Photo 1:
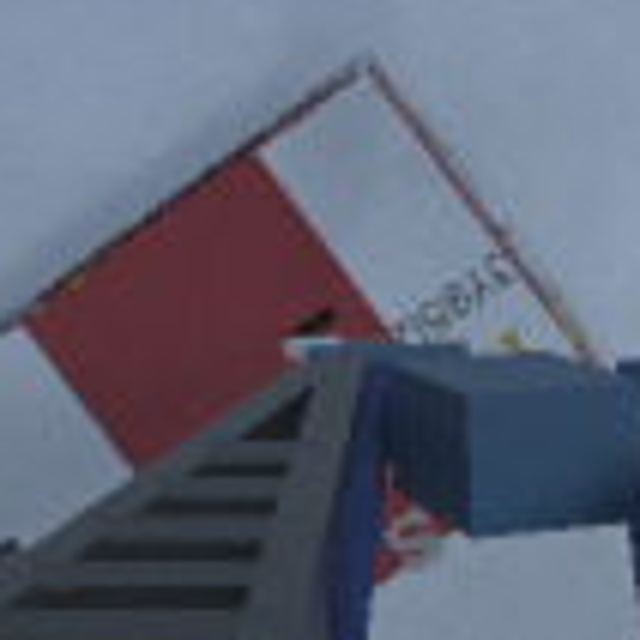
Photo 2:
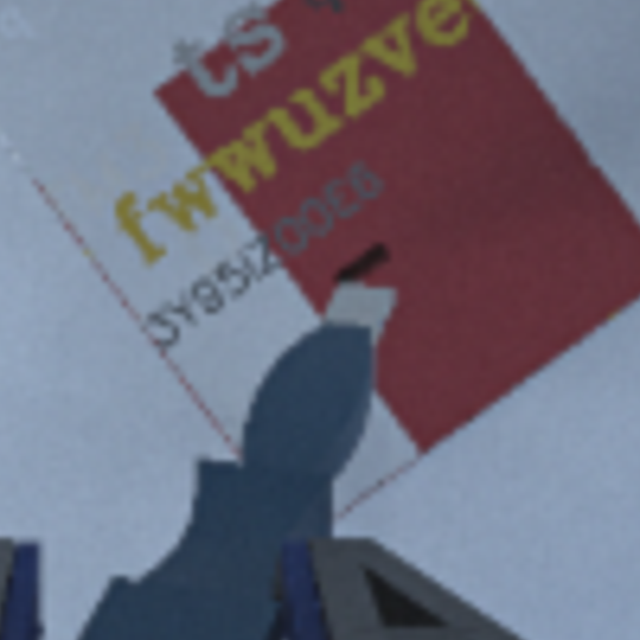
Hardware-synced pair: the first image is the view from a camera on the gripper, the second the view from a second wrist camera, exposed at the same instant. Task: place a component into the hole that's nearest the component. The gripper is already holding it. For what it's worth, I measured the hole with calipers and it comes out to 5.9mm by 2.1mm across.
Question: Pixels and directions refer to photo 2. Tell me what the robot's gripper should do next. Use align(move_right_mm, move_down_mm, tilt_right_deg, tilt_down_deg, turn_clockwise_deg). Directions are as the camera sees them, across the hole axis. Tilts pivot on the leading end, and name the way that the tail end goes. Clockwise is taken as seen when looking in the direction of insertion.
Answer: align(0.2, -0.8, 18, -13, -36)

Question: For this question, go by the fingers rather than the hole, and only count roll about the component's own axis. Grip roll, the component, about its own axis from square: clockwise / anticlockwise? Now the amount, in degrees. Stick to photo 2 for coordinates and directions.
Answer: Can't tell exactly from this view: probably between 4 degrees clockwise and 25 degrees anticlockwise. I'd look again from closer, or from another side.

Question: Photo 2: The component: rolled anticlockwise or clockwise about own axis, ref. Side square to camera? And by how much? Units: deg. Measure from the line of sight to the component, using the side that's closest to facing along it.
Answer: Can't tell exactly from this view: somewhere between 8 degrees anticlockwise and 37 degrees anticlockwise. I'd look again from closer, or from another side.

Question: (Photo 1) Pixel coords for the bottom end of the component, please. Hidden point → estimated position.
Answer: (308, 345)

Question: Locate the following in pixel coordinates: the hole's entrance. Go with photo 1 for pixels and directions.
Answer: (312, 327)

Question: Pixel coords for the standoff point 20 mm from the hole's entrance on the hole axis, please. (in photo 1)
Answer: (294, 398)

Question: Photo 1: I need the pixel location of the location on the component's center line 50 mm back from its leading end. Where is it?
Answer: (446, 407)

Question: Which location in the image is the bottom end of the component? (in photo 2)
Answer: (367, 292)

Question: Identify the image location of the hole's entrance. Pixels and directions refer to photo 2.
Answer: (362, 266)

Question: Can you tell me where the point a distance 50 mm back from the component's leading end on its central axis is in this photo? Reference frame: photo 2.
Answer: (222, 594)

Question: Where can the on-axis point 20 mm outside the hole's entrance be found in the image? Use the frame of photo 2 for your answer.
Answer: (382, 319)

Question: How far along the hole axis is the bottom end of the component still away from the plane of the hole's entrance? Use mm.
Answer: 7.4 mm

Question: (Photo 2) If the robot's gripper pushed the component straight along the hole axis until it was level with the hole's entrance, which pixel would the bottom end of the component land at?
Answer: (360, 274)

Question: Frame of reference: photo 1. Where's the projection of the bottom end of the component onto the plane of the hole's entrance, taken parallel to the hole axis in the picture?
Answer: (314, 320)
